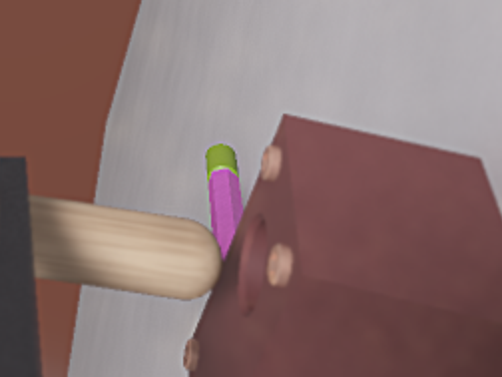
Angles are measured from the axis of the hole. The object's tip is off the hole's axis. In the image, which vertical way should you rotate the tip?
Down
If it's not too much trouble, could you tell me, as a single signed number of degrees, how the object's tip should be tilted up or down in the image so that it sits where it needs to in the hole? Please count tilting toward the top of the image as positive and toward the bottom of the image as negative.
-5°
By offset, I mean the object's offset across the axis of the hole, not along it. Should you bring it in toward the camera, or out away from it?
In toward the camera
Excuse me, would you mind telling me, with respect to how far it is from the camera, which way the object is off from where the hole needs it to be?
Too far from the camera
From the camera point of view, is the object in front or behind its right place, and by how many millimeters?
Behind, 2 mm
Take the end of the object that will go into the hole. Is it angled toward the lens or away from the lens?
Away from the lens
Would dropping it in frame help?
No
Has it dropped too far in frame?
Yes
